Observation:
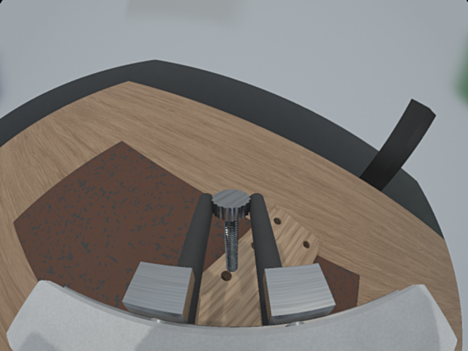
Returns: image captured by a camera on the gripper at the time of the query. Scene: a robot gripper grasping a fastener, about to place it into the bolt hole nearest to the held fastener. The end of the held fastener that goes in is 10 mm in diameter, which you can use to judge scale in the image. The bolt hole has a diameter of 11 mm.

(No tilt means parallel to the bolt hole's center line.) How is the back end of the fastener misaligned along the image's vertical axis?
Tilted up

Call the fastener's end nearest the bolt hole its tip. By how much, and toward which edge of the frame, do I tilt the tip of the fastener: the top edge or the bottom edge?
20.5° toward the top edge

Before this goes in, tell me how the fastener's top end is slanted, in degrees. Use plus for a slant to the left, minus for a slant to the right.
+13.4°

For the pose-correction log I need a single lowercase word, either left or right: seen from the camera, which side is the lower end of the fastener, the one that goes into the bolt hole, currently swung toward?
right

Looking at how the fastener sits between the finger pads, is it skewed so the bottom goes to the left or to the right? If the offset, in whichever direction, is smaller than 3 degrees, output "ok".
ok

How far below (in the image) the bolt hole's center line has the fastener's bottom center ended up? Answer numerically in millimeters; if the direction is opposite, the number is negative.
-0.6
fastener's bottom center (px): (231, 268)
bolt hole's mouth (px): (226, 275)
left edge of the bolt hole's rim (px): (220, 275)
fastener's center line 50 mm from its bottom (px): (231, 221)
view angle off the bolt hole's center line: 19.3 degrees

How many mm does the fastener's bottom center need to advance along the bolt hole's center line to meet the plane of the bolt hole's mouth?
Unclear at this size: probably 22 to 41 mm. A closer look would help.
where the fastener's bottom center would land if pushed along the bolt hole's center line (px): (225, 275)
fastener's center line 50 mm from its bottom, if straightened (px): (251, 243)
